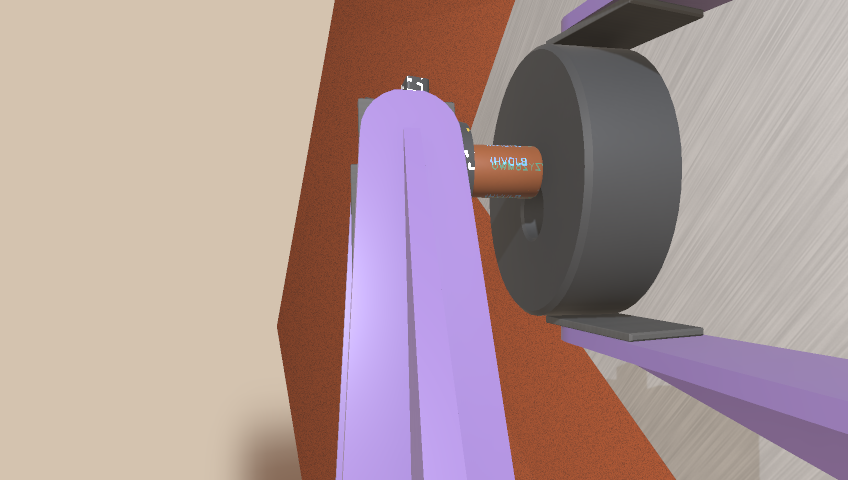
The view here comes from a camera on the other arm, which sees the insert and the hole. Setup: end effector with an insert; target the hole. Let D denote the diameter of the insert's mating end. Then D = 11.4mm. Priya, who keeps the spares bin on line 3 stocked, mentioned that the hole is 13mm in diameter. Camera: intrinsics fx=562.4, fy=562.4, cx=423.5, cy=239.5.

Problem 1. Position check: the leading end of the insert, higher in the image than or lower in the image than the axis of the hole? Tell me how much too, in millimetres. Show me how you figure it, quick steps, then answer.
Leading end at [533, 172], hole at [531, 210]
Gap along the axis ≈ 0.6 mm
Pushed straight in, it lands at [535, 172]
Its miss has a component of 37.6 px toward the top of the picture
Scale that way ≈ 4.52 px/mm
Offset = 37.6 / 4.52 = 8.3 mm
Answer: Higher, 8.3 mm
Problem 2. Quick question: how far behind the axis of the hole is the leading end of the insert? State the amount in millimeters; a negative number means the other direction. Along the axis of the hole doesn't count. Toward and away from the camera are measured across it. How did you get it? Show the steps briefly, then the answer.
Leading end at [533, 172], hole at [531, 210]
Gap along the axis ≈ 0.6 mm
Pushed straight in, it lands at [535, 172]
Its miss has a component of 3.2 px toward the viewer
Scale that way ≈ 1.66 px/mm
Offset = 3.2 / 1.66 = 1.9 mm
Answer: -1.9
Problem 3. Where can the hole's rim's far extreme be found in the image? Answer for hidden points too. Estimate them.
[521, 209]
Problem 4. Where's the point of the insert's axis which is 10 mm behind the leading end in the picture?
[489, 171]
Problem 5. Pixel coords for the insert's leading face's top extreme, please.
[534, 147]
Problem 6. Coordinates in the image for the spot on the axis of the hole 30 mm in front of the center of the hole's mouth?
[398, 208]
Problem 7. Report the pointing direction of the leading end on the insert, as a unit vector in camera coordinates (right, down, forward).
[0.98, 0.00, 0.18]
